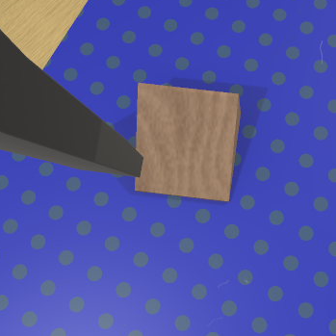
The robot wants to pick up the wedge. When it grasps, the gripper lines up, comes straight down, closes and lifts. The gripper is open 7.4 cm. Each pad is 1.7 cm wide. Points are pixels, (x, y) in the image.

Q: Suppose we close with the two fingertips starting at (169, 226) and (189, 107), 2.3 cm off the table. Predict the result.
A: A finger hits the wedge on the way in.
